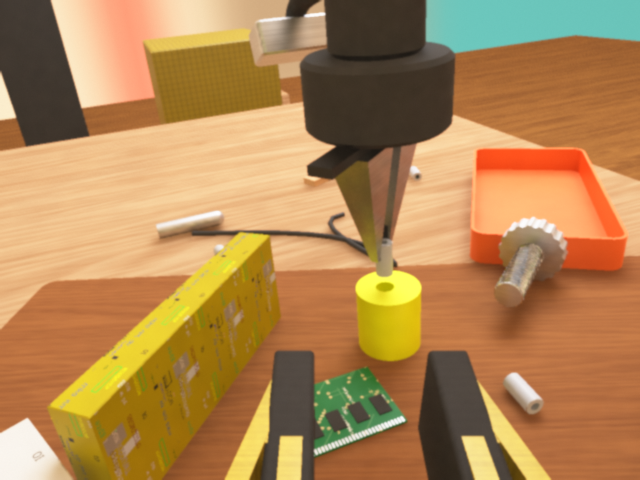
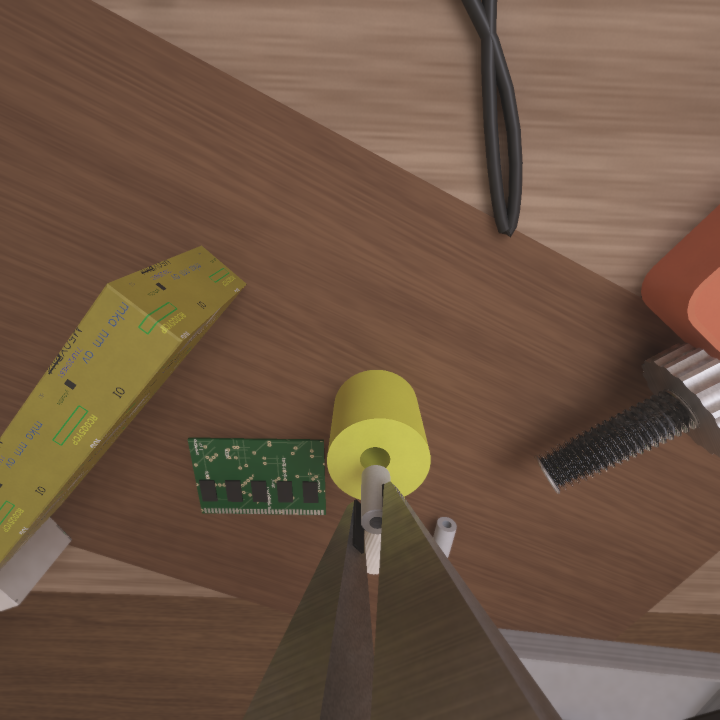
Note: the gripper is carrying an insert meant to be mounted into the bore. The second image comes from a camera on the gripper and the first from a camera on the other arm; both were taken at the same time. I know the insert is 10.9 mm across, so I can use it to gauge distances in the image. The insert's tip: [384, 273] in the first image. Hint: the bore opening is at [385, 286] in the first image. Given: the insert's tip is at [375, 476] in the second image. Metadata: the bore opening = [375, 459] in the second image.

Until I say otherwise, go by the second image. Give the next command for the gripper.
It's lined up and straight, so guide it straight in.
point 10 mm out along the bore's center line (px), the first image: [384, 273]
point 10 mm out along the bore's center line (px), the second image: [375, 476]
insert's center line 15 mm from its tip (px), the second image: [376, 506]
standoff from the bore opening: 10.2 mm
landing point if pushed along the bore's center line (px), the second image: [375, 459]
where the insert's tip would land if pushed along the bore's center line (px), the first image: [384, 286]
